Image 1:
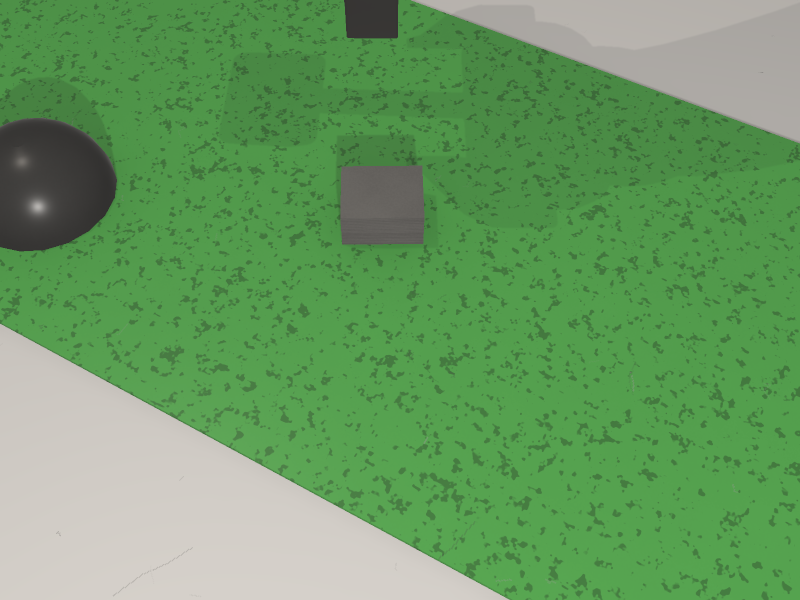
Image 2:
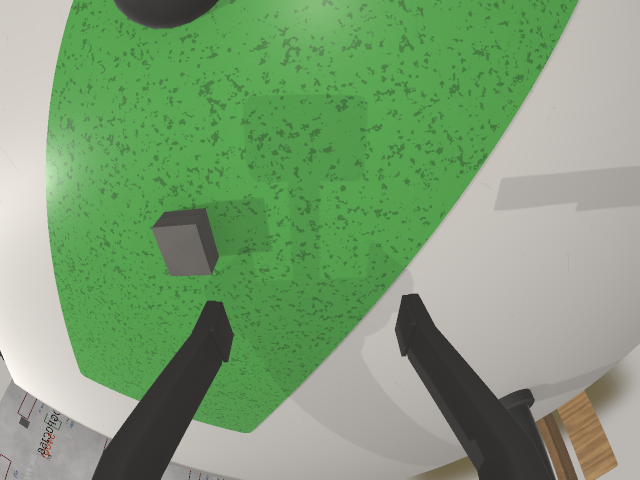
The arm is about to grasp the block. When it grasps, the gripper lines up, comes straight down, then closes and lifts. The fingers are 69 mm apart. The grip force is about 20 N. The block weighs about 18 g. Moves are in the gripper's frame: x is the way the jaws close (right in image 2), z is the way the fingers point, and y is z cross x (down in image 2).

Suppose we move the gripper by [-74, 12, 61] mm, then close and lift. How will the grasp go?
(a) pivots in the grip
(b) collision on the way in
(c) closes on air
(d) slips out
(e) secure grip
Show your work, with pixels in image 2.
Open fingertips: [147, 256] and [246, 254]
Their height above the table: 12 mm
Way in: clear.
The fingers overlap it by 7 mm from their tips.
Width at the pads: 29 mm
Once gripped, the pads press on it head-on.
Weight: about 18 g
Center of mass: [186, 243], 9 mm horizontally from the middle of where it's gripped
The pads can hold that.
Answer: e

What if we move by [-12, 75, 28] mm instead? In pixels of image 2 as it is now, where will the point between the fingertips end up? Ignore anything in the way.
[298, 361]

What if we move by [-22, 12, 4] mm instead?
[264, 329]

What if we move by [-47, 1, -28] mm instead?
[184, 375]

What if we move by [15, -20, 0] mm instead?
[353, 278]

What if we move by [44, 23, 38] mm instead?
[393, 289]

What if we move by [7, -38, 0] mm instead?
[330, 237]

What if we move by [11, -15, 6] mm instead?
[339, 278]
